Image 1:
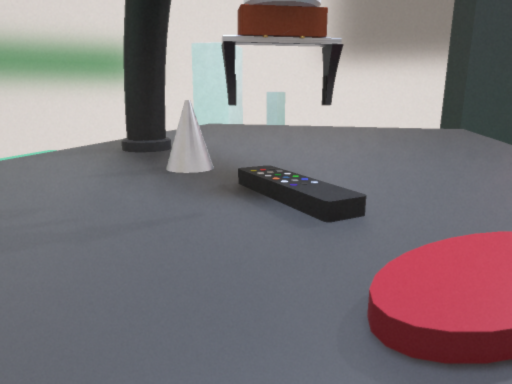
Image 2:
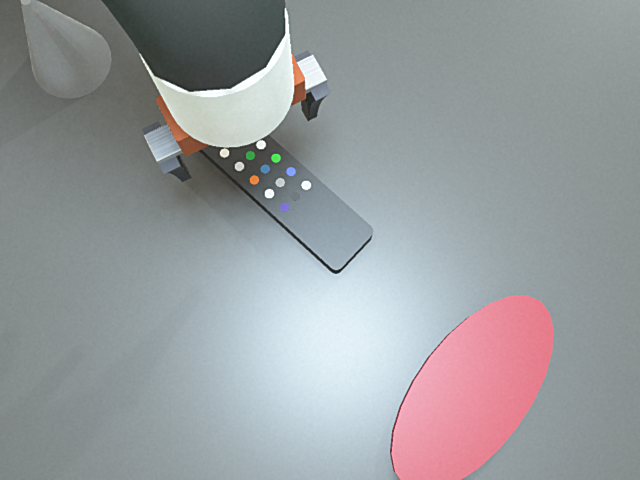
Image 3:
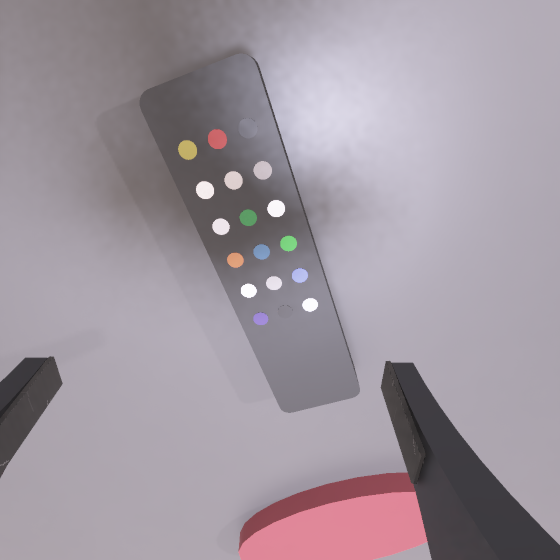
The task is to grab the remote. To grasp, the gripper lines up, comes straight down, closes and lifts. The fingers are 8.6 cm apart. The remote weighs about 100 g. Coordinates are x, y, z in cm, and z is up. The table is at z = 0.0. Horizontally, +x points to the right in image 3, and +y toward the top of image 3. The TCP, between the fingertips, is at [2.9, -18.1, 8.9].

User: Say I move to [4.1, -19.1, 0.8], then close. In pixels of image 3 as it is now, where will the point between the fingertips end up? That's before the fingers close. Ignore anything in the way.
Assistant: [272, 266]

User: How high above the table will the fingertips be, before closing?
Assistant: 0.8 cm

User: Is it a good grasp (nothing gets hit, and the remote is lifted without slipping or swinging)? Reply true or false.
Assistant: true

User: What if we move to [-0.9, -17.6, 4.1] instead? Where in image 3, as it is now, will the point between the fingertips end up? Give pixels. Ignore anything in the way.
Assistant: [133, 272]

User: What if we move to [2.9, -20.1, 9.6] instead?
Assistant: [223, 444]

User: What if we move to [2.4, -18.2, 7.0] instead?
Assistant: [212, 330]

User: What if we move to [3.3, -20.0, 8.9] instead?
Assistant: [240, 422]

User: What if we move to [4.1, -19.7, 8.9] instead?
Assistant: [266, 413]

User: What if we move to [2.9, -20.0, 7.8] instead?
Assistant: [230, 391]
